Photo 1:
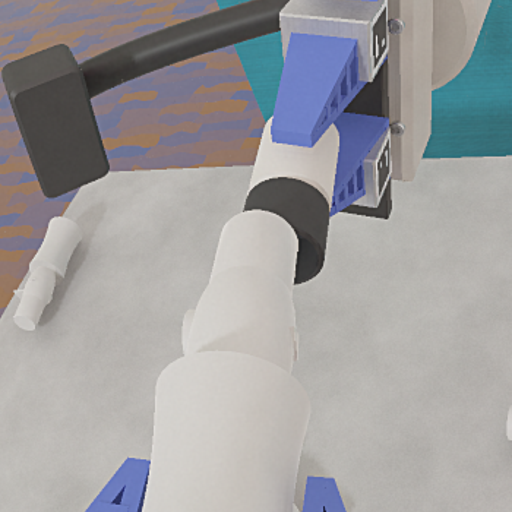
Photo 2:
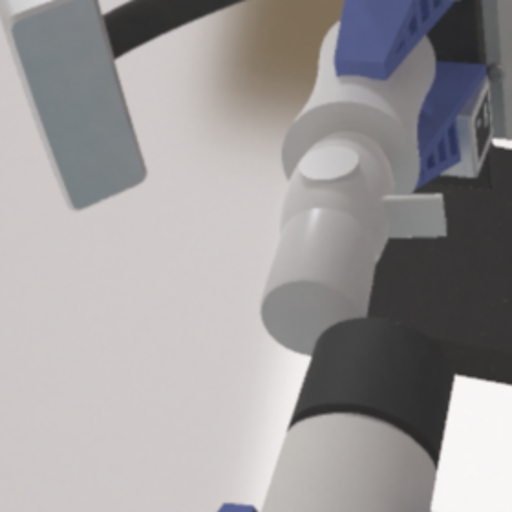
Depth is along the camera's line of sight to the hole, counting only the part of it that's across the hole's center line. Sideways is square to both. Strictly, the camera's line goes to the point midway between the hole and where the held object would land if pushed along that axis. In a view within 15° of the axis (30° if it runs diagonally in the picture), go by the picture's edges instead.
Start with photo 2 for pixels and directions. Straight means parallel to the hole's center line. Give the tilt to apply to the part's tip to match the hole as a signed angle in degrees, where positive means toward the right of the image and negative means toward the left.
-5°
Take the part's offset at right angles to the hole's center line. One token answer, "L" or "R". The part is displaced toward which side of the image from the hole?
L
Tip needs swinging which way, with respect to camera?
Away from the camera.
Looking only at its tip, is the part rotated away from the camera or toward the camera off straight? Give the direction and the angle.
Toward the camera, 5°
